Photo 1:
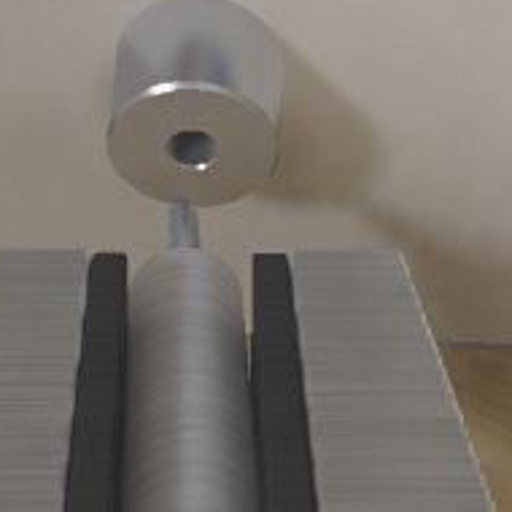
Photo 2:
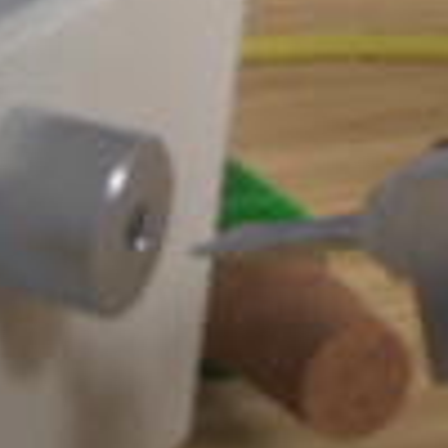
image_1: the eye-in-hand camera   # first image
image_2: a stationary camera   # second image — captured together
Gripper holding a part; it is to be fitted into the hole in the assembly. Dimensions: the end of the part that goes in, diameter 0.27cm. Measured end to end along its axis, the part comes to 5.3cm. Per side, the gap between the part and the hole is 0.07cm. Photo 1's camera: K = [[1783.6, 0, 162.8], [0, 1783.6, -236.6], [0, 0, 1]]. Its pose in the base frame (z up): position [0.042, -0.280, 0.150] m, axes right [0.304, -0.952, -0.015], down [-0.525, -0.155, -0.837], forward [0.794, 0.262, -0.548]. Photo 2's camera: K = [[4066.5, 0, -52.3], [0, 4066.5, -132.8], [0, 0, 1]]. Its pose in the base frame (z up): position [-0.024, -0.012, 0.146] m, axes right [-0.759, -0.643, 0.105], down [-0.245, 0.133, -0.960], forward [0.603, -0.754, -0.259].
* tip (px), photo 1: (181, 195)
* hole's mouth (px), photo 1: (192, 149)
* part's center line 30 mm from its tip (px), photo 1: (188, 412)
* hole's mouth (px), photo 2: (137, 228)
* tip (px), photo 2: (189, 252)
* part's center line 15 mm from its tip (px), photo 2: (378, 229)
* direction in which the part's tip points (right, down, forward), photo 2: [-0.90, 0.15, 0.40]
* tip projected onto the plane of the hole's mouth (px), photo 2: (132, 237)
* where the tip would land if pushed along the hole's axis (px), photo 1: (184, 153)
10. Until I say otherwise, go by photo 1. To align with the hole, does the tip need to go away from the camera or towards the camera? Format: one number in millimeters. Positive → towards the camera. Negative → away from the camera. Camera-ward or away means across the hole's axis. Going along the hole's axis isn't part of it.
0.5
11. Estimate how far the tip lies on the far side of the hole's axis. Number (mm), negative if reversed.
0.5
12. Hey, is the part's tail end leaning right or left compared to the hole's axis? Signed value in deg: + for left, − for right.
-2.8
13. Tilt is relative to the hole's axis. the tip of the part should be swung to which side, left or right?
right
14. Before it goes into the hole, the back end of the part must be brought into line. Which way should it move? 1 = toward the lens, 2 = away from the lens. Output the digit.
2
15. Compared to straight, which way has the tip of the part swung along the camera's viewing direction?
Away from the camera
